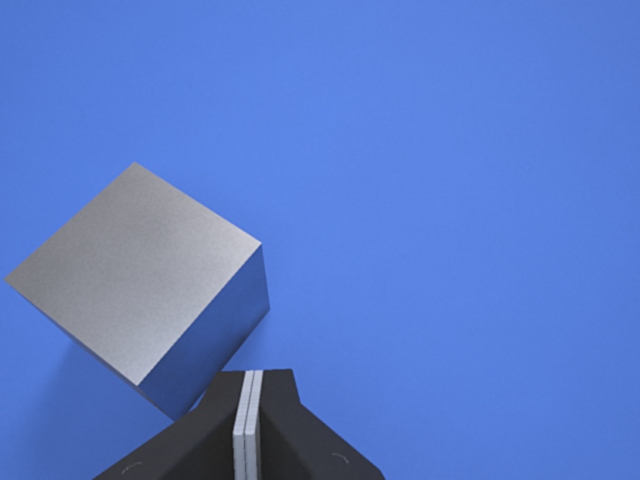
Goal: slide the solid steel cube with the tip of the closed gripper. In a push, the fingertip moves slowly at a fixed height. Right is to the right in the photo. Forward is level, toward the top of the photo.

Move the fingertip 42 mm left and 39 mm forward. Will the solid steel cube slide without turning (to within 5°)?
No.

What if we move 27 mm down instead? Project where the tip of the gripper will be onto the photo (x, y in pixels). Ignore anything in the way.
(262, 427)

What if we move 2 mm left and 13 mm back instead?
(245, 457)

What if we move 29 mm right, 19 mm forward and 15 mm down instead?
(352, 359)

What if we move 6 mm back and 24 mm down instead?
(260, 446)

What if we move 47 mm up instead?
(239, 360)
